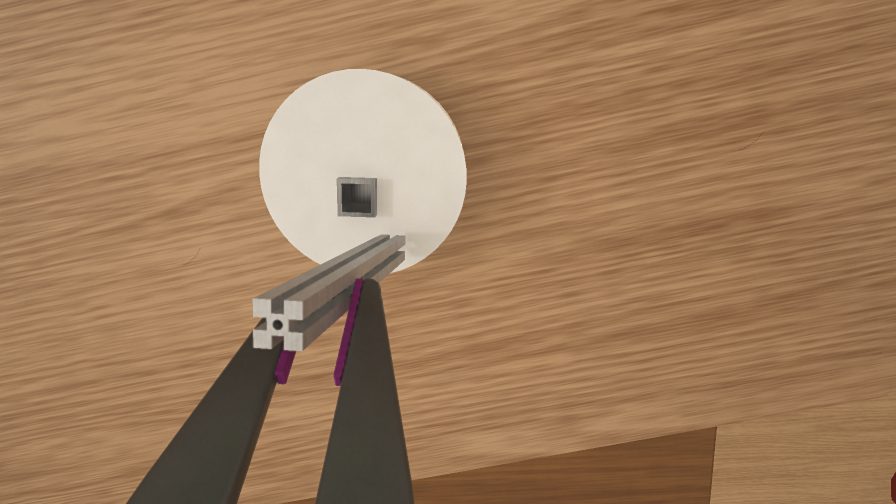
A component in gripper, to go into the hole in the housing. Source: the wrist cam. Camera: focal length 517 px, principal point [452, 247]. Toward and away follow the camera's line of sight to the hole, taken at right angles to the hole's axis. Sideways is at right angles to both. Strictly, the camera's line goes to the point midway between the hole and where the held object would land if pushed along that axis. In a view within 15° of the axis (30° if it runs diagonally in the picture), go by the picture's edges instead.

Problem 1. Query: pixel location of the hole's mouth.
[356, 198]

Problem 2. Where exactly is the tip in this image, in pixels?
[392, 247]

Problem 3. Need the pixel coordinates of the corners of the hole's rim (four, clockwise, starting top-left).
[341, 183], [370, 184], [370, 213], [341, 212]

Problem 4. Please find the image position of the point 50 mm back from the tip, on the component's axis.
[359, 269]

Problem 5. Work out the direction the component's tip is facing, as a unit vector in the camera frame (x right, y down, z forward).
[0.09, -0.14, 0.99]

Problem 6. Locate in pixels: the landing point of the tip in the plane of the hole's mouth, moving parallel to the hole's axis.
[393, 245]

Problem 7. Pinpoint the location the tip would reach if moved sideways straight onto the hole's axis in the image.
[354, 199]

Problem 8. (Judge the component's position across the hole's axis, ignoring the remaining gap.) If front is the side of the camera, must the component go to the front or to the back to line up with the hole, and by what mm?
To the front, 9 mm.

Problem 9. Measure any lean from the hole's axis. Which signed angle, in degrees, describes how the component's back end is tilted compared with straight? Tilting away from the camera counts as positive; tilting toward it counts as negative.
-4°

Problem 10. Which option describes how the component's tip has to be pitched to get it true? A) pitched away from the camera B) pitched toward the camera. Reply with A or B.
B

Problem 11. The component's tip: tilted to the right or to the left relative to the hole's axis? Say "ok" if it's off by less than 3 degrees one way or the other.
right

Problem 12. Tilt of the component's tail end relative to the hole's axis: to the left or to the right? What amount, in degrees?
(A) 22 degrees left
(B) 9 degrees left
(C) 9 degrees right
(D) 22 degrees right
B

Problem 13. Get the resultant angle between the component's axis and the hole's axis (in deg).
10 degrees
